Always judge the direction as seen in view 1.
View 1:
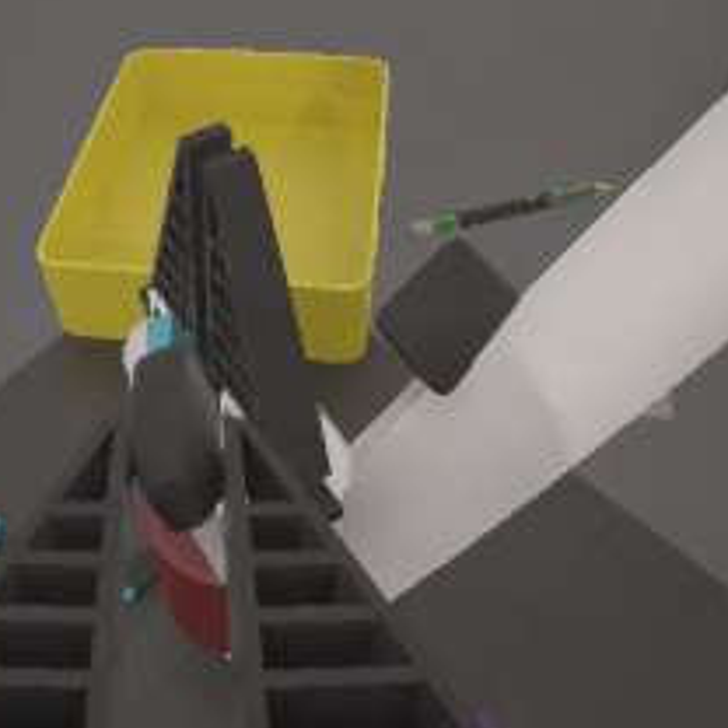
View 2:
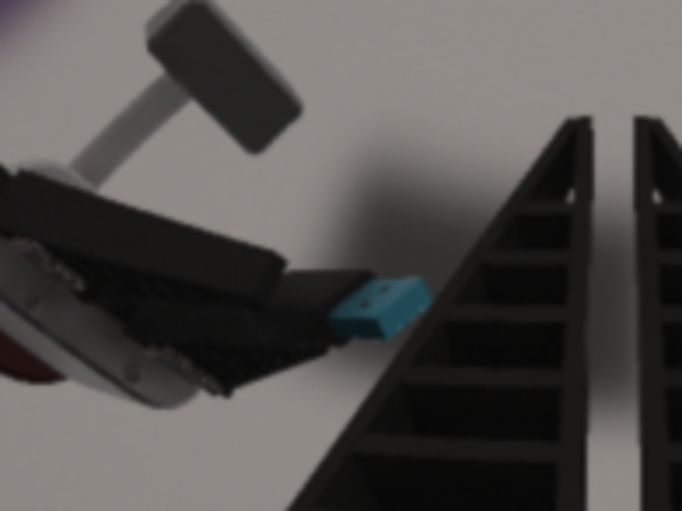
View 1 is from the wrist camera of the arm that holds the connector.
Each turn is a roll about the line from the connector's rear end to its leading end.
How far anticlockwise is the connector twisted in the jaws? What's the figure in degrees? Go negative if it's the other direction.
27
